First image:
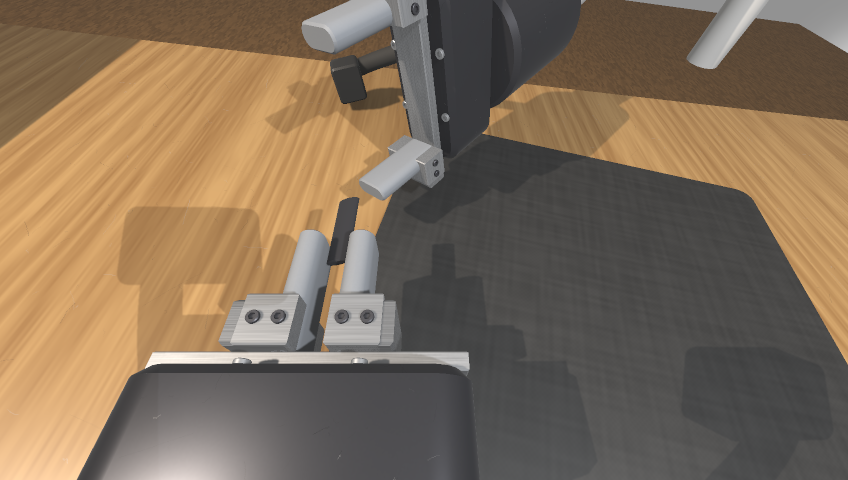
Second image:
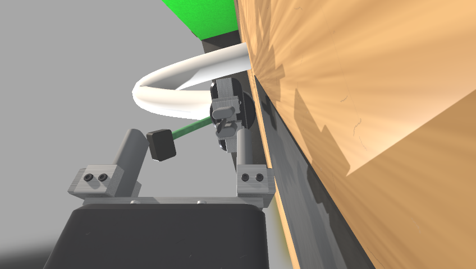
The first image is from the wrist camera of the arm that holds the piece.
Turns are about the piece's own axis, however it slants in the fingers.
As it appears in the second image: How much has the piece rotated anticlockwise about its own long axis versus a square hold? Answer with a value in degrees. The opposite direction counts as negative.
-22
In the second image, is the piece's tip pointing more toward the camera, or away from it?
Toward
